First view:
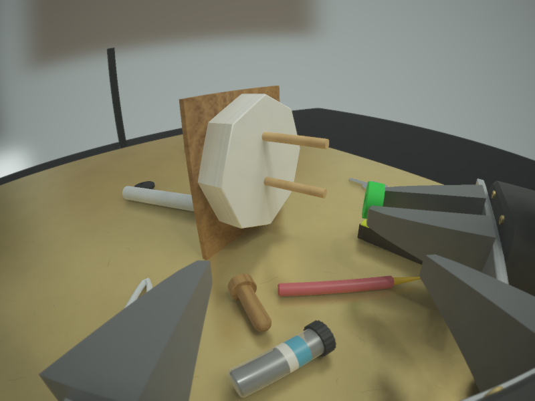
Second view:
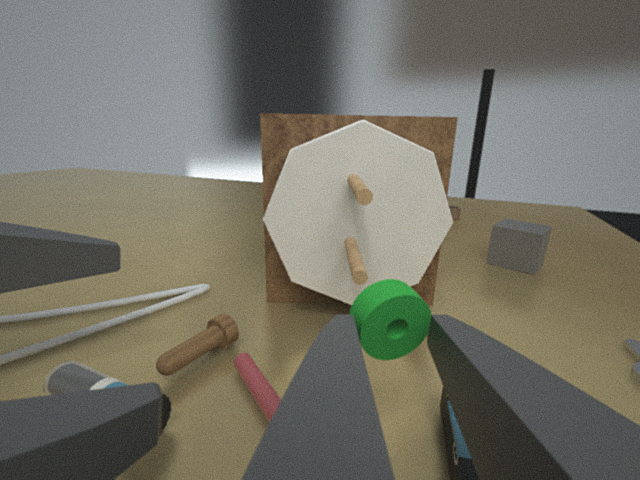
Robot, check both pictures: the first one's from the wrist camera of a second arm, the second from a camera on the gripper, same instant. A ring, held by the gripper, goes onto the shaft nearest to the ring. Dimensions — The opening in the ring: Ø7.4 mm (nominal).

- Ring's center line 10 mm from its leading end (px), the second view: (396, 329)

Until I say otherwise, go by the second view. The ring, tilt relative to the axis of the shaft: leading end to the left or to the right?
Left
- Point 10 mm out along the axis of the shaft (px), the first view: (339, 196)

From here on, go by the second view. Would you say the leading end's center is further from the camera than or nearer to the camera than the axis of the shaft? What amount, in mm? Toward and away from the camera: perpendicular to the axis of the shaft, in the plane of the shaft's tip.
1.6 mm further

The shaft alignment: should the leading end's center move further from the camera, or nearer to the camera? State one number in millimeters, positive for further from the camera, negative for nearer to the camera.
-1.6
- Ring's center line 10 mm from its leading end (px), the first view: (380, 202)
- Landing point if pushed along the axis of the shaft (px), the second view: (371, 278)
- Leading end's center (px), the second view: (382, 310)

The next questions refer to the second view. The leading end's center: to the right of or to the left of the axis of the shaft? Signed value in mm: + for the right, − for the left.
4.3
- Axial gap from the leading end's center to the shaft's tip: 25.7 mm

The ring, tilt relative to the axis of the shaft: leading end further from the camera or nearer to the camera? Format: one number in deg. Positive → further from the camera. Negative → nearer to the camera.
-9.9

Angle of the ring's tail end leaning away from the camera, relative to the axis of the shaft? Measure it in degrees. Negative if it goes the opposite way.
9.9
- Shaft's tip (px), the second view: (360, 277)
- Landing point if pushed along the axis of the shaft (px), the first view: (327, 191)
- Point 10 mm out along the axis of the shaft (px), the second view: (363, 288)
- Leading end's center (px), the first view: (365, 199)
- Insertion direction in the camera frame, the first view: [-0.83, -0.21, 0.51]
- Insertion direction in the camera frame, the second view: [0.00, -0.30, 0.95]
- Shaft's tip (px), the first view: (325, 193)

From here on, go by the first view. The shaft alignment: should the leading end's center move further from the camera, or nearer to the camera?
Nearer
